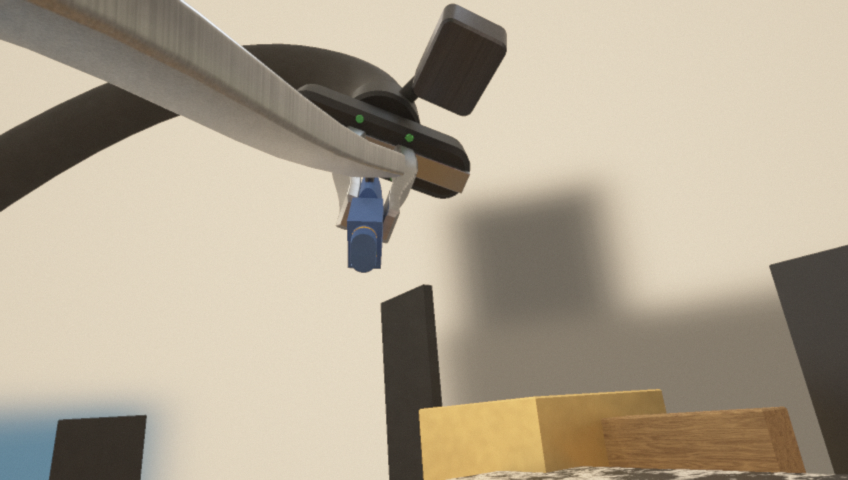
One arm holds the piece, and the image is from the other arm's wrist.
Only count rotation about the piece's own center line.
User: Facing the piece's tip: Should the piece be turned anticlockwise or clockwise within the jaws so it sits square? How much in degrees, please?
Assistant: 19 degrees clockwise
